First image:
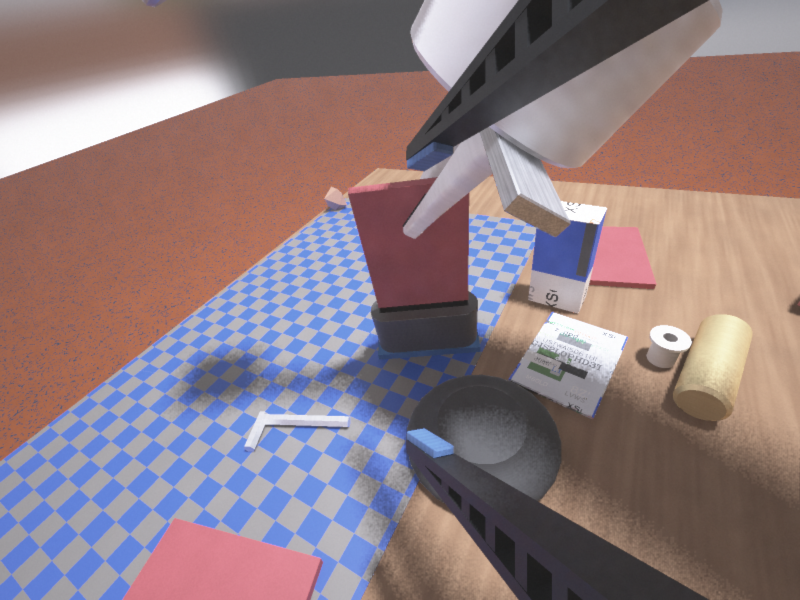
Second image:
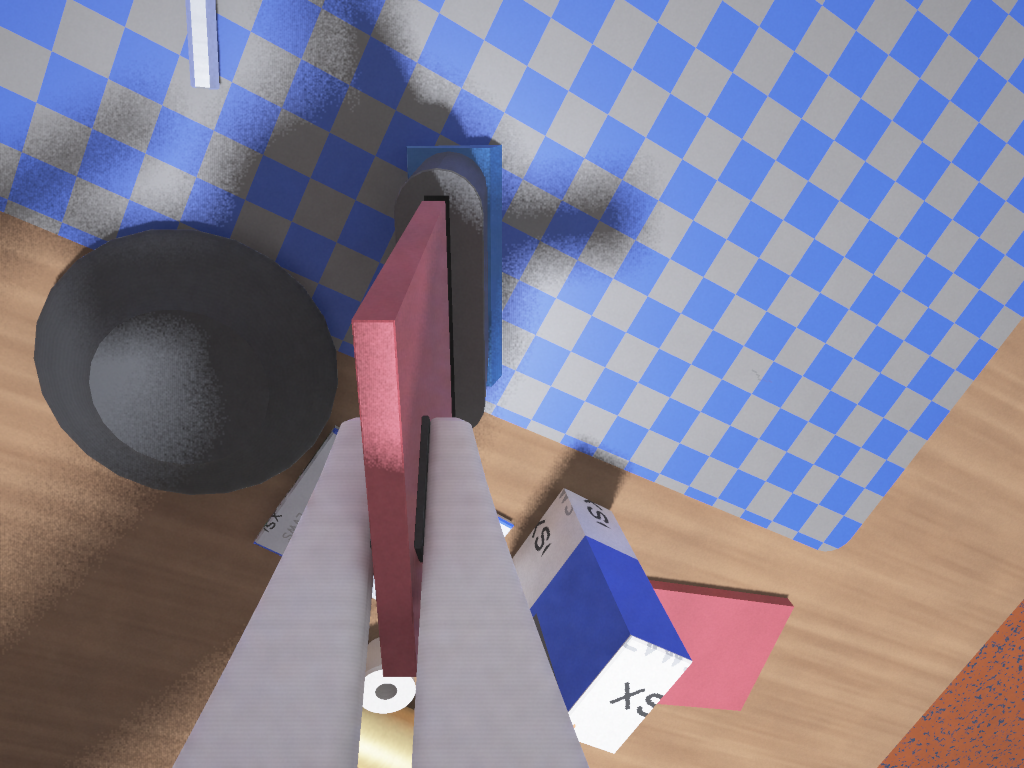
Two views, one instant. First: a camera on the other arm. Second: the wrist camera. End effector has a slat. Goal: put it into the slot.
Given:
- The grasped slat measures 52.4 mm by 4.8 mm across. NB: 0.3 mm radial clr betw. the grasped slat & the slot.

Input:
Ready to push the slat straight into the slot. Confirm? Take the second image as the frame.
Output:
Yes. It's lined up and straight, so guide it straight in.
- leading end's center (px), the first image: (422, 301)
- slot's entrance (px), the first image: (423, 305)
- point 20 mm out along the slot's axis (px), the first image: (420, 283)
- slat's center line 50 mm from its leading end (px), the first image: (414, 234)
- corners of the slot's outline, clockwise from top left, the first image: (379, 306), (467, 298), (468, 305), (379, 313)
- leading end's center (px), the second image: (438, 320)
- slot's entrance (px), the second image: (440, 313)
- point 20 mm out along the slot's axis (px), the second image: (432, 343)
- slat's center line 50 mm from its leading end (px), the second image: (413, 419)
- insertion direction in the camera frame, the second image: [0.01, -0.41, 0.91]
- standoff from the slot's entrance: 4.6 mm
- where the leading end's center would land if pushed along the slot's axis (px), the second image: (439, 313)
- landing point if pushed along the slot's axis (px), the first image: (423, 306)
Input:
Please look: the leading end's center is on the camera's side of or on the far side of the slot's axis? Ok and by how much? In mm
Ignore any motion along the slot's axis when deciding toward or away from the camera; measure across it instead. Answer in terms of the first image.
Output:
camera's side, 0.2 mm
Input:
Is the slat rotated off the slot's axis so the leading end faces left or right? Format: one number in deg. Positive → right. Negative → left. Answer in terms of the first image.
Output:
0
